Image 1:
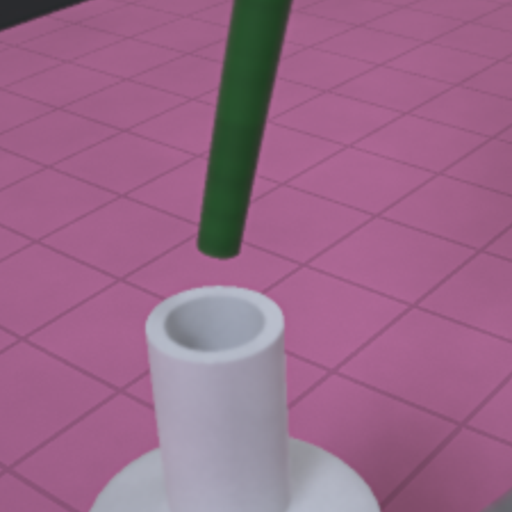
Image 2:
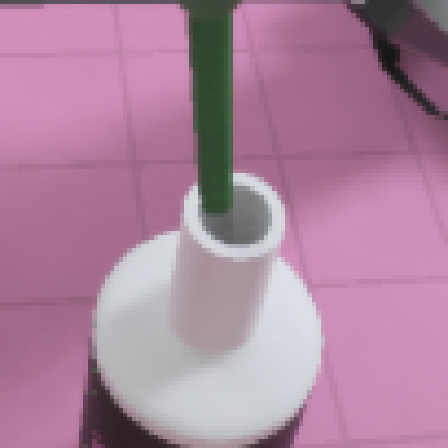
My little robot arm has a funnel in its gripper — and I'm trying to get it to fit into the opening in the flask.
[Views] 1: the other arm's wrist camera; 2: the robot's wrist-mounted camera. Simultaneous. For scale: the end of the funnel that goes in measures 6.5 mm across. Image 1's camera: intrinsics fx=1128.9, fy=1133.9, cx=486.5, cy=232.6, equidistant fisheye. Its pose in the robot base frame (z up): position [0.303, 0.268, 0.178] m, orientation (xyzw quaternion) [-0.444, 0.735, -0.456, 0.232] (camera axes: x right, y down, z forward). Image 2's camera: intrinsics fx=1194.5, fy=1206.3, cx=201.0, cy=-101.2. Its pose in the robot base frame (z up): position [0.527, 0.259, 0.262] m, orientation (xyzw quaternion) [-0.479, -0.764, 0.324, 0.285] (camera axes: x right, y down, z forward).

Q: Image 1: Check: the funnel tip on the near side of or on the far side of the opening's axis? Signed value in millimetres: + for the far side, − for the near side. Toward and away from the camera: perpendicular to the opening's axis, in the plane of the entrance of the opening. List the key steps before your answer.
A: Image 1: tip at [218, 247], opening at [214, 322]
Image 2: tip at [216, 202], opening at [235, 214]
Let g be the gap along the axis, d the offset away from image 1's camera, and s the offset to the right in image 1
s ≈ 1.0 mm
In image 1 it looks 8.7 mm out along the axis: 0.84 g + 0.54 d = 8.7
In image 2 it looks 0.9 mm out along the axis: 0.6 g - 0.72 d + 0.35 s = 0.9
Solving: g = 7.1 mm, d = 5.1 mm
=> 5.1
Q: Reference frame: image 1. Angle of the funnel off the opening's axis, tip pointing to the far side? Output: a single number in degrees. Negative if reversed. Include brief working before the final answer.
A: If it were straight, the funnel would be seen about 61° from end-on
It's seen about 62° from end-on
Its top leans 62 - 61 = 1° to the far side, so its tip points to the near side
=> -1
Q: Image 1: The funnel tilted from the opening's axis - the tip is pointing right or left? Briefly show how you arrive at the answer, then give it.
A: Tip at [218, 247]
20 mm back along its center line: [245, 89]
If it were straight, that would be at [210, 88]
The difference has a component of 35.1 px right
At about 9.01 px/mm, that's 35.1 / 9.01 = 3.9 mm
Its top leans asin(3.9 / 20) = 11° that way, so its tip points left
=> left
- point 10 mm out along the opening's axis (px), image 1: [209, 247]
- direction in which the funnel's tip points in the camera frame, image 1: [-0.25, 0.87, 0.42]
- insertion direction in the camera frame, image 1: [-0.06, 0.88, 0.48]
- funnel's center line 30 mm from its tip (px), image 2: [211, 48]
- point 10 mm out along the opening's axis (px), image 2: [244, 174]
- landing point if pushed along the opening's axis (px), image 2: [210, 230]
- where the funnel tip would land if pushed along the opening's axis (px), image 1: [221, 298]
